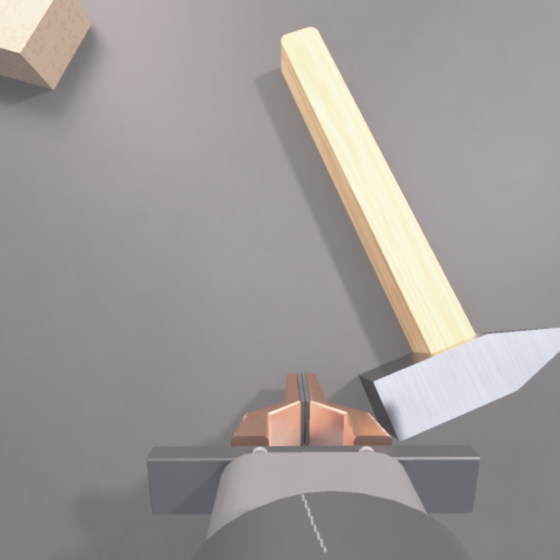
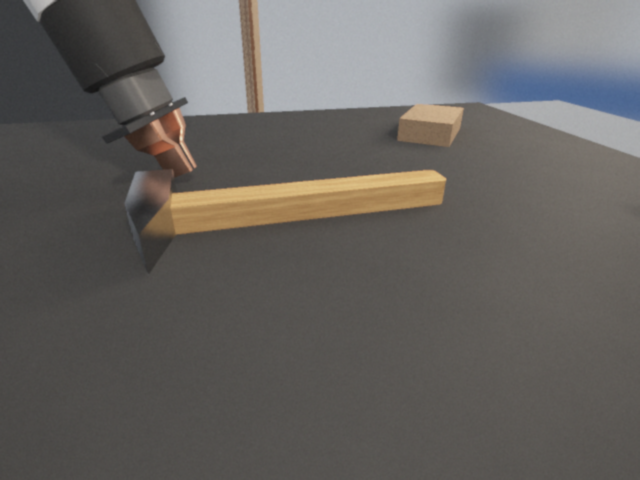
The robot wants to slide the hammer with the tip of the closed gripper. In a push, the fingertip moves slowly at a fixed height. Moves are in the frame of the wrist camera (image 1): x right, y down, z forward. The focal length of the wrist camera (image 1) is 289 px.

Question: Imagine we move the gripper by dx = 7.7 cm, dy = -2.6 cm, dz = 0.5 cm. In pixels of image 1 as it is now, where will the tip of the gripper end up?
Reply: (447, 340)

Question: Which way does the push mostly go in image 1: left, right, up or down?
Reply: right

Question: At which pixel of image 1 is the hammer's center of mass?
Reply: (440, 346)

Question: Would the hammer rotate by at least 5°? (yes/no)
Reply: no
